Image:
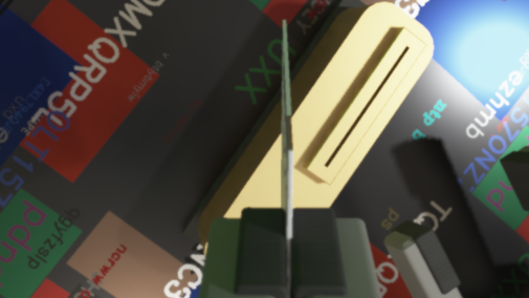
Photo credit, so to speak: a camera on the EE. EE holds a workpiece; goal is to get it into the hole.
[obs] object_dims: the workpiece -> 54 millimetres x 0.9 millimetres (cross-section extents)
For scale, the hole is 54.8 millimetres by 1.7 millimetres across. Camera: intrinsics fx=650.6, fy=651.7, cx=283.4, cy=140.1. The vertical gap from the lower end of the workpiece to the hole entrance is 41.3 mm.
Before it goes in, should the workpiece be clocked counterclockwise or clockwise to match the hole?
clockwise
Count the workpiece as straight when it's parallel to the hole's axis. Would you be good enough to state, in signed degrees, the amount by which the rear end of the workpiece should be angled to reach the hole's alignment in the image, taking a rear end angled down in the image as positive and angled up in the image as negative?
-16°
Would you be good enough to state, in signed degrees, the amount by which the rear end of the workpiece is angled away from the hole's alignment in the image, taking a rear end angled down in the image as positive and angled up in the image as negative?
+16°
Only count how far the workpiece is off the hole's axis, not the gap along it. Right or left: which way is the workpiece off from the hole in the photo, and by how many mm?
Left, 40.4 mm
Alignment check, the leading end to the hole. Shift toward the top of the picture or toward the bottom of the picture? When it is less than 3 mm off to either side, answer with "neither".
Down
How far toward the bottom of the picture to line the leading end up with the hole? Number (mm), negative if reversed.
4.1
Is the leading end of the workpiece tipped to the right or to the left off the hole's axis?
Right
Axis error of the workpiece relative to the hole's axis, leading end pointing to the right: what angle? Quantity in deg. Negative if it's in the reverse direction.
10
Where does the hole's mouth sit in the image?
(367, 106)
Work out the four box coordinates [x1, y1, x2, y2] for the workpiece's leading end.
[280, 24, 285, 183]
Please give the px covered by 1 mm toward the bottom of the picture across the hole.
2.7
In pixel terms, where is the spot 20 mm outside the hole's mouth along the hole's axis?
(385, 111)
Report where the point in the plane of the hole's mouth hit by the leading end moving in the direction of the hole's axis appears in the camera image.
(261, 97)
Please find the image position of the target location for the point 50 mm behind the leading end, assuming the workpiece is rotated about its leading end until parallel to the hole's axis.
(325, 129)
